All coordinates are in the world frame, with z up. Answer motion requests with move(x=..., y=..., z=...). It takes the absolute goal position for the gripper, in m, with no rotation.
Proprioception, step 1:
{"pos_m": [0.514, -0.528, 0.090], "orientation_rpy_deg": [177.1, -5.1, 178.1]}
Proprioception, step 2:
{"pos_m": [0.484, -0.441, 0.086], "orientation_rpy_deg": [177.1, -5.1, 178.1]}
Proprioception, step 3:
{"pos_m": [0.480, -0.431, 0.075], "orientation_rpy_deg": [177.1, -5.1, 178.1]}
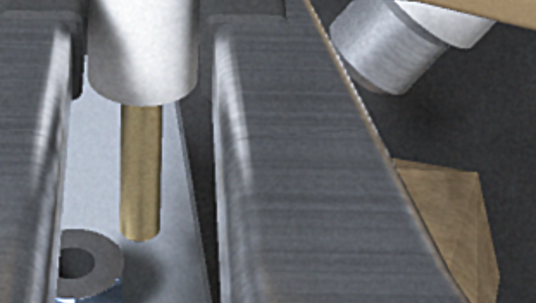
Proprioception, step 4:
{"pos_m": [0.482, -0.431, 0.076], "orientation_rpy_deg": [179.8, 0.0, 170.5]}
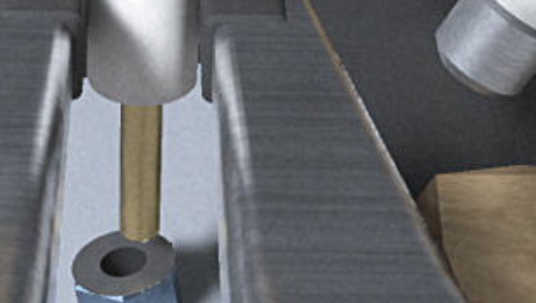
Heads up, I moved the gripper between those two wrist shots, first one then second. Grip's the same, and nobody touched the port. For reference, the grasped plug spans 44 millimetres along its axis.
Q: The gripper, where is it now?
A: [0.482, -0.431, 0.076]

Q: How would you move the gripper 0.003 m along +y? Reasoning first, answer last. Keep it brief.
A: Now at [0.482, -0.431, 0.076]
Move by [0.000, 0.003, 0.000]
x: 0.482 + 0.000 = 0.482
y: -0.431 + 0.003 = -0.428
z: 0.076 + 0.000 = 0.076
So: move(x=0.482, y=-0.428, z=0.076)
